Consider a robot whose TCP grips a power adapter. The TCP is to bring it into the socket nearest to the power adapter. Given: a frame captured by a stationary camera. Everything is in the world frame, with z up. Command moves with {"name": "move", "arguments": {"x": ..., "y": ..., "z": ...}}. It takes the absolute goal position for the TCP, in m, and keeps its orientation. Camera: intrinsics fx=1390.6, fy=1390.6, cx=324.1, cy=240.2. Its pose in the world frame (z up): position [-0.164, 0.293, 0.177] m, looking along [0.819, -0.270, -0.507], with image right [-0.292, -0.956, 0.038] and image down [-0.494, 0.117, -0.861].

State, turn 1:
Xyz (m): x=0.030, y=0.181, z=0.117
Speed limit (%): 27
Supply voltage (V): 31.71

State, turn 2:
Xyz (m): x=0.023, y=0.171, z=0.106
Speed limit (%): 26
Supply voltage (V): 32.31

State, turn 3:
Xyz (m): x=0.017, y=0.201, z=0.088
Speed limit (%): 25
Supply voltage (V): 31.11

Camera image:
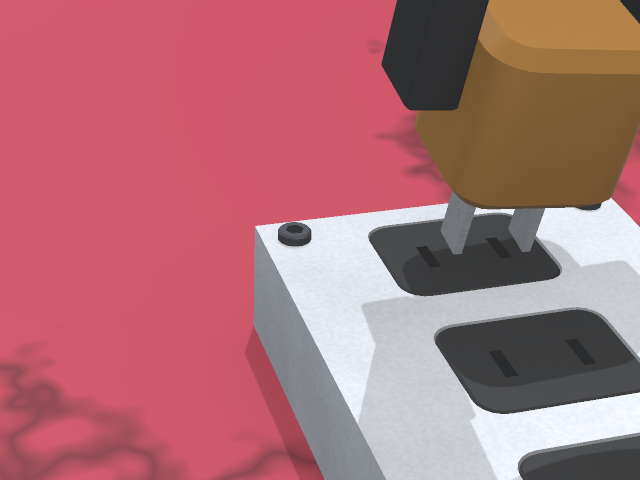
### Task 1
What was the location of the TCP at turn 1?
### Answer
x=0.030, y=0.181, z=0.117
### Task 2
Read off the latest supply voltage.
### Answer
31.11 V
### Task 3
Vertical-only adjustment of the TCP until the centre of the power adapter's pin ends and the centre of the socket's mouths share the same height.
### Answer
{"name": "move", "arguments": {"x": 0.017, "y": 0.201, "z": 0.087}}
